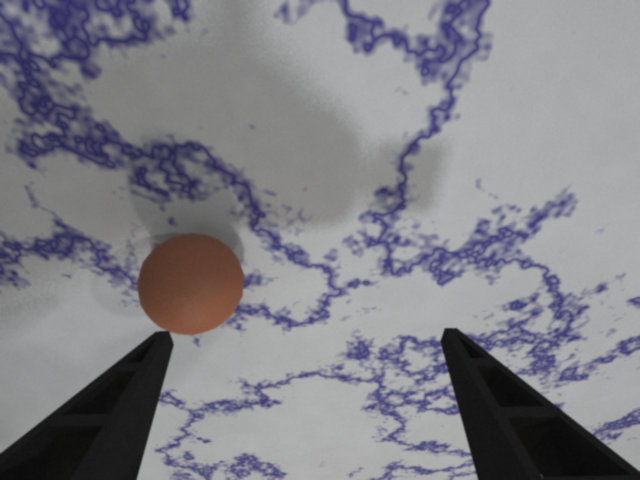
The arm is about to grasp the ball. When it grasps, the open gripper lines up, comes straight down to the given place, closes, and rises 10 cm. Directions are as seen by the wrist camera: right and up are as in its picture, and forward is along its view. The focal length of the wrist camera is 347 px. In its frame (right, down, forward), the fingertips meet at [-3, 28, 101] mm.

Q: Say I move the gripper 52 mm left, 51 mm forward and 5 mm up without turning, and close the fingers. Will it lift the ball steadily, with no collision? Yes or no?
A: Yes

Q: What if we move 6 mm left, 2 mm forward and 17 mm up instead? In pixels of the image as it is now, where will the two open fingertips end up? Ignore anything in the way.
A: [155, 278] and [421, 277]

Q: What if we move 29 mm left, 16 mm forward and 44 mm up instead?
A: [105, 193] and [341, 194]

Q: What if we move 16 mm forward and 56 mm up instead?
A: [191, 156] and [426, 157]

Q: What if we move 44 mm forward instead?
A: [216, 308] and [405, 307]
